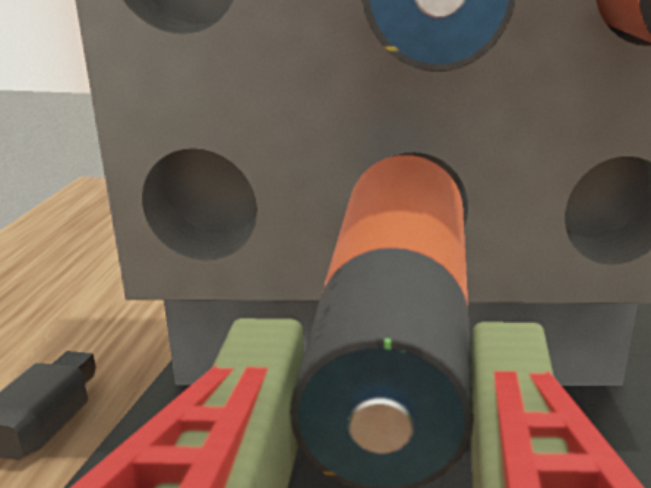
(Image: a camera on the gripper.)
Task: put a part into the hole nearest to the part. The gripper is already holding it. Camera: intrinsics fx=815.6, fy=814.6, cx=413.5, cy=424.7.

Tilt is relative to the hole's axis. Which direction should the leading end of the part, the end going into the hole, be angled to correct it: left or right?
left
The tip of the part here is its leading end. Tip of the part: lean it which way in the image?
Left
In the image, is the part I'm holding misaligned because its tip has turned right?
Yes
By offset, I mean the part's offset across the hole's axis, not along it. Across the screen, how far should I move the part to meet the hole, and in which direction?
1 mm to the right
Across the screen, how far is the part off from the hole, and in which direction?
1 mm to the left
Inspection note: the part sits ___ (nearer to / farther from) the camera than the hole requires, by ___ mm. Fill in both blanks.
Nearer to, 7 mm
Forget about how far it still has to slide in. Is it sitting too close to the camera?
Yes
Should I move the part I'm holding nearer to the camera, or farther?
I should move it farther.
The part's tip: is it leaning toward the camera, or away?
toward
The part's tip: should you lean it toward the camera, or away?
away
